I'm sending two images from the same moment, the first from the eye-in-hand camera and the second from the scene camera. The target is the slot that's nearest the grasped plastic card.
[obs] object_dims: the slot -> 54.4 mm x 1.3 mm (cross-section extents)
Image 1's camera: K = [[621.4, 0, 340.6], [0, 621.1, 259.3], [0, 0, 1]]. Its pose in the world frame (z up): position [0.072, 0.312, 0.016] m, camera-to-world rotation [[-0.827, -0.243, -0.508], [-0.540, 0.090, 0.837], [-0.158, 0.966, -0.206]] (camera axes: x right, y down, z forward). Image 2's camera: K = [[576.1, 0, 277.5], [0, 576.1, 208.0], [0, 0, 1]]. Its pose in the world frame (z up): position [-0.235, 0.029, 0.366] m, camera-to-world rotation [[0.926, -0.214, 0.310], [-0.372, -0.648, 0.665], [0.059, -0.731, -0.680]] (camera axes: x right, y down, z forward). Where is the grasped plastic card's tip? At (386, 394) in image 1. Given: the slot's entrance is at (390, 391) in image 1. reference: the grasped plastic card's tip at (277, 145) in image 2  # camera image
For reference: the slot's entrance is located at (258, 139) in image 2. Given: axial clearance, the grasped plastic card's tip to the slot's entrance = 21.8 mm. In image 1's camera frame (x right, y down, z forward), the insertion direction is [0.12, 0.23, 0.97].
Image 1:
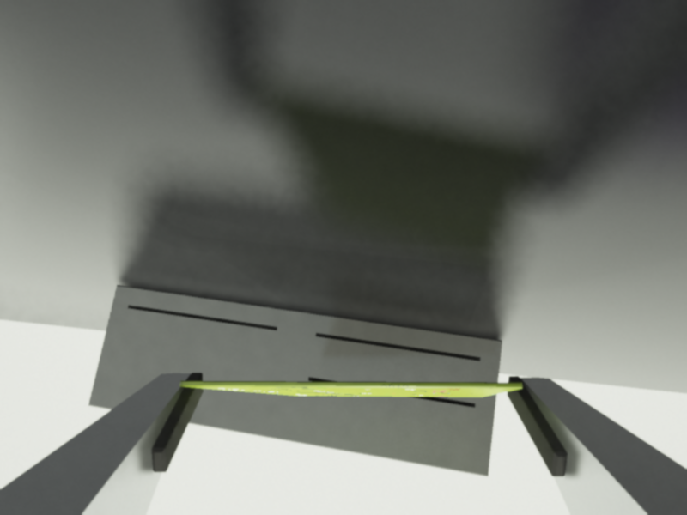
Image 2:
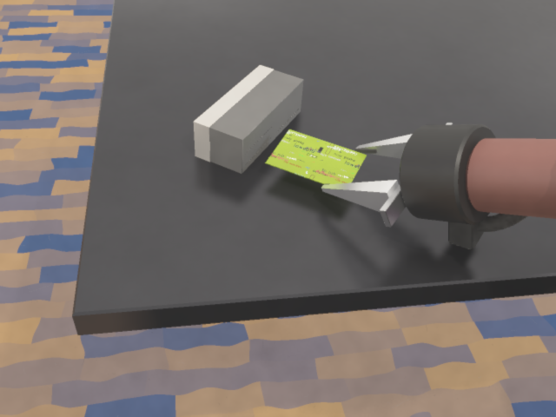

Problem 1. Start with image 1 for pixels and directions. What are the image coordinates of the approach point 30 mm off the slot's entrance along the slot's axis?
(385, 389)
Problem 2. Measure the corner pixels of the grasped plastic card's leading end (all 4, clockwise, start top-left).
(299, 392), (476, 393), (477, 396), (299, 395)
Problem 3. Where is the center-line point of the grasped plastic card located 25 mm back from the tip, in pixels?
(378, 392)
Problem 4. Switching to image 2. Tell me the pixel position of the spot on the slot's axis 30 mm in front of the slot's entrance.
(284, 149)
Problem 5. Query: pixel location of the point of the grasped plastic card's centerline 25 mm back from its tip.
(299, 153)
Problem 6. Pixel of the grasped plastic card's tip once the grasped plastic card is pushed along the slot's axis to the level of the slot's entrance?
(258, 139)
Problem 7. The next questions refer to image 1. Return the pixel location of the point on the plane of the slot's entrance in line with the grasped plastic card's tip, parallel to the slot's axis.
(389, 395)
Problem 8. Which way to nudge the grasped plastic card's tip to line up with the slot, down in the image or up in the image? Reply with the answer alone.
Up
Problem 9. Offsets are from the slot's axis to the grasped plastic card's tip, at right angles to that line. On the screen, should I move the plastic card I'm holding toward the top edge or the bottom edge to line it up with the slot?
top
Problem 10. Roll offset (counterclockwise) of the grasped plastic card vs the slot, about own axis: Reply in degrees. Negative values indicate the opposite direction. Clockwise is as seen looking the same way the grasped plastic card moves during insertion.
9
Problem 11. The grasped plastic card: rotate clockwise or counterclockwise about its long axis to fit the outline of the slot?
Clockwise
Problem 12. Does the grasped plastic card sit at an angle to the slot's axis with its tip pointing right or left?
Right
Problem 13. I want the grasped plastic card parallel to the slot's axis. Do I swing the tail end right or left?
Right
